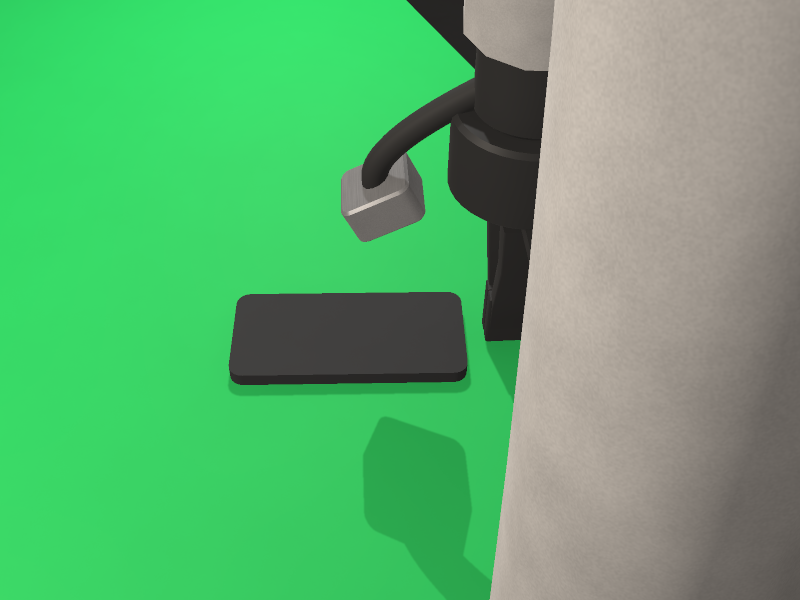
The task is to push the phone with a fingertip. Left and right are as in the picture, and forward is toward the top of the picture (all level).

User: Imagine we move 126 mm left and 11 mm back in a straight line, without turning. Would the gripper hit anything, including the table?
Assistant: Yes
